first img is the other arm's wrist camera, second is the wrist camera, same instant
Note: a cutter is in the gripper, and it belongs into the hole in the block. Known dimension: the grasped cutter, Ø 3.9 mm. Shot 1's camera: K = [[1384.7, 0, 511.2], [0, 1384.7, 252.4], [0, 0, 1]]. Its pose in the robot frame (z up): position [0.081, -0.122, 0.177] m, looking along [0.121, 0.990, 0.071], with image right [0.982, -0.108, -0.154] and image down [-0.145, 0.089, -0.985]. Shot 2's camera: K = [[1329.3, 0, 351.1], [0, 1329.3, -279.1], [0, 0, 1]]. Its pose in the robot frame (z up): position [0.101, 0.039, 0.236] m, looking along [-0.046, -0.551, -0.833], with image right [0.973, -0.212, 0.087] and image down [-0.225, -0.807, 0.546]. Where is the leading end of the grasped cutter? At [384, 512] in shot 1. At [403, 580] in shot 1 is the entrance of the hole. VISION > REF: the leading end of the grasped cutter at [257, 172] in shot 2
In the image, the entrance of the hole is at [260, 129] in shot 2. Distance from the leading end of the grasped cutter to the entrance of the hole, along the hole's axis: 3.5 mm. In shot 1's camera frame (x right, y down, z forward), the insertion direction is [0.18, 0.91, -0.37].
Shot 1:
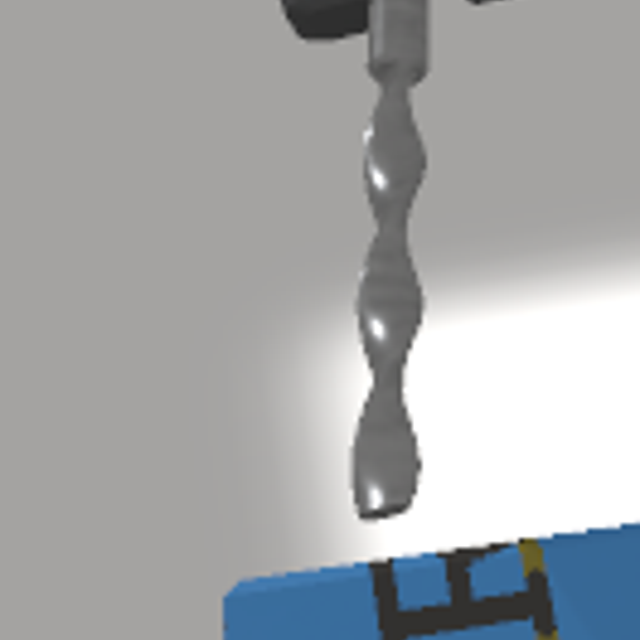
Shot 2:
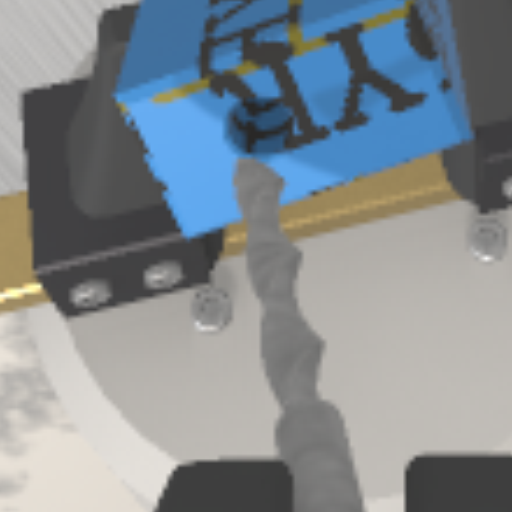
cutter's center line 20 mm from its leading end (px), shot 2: [289, 330]
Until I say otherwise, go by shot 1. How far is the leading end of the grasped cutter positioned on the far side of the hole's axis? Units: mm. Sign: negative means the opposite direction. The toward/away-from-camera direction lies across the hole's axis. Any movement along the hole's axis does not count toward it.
-1.4
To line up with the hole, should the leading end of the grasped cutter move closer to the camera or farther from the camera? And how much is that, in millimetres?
1.4 mm farther
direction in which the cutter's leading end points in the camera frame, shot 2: [-0.17, -0.16, 0.97]
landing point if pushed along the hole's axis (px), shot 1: [394, 577]
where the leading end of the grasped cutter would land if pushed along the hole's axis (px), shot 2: [259, 145]
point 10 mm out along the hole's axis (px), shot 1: [376, 407]
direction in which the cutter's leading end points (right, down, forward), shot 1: [0.01, 0.89, -0.45]
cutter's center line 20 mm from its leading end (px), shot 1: [394, 194]
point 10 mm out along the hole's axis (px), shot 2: [254, 207]
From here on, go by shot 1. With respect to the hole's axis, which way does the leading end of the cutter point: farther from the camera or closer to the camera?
closer
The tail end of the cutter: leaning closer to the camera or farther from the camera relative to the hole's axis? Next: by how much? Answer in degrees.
4° farther
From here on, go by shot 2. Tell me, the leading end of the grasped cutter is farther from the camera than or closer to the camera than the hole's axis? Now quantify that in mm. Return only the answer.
1.5 mm farther
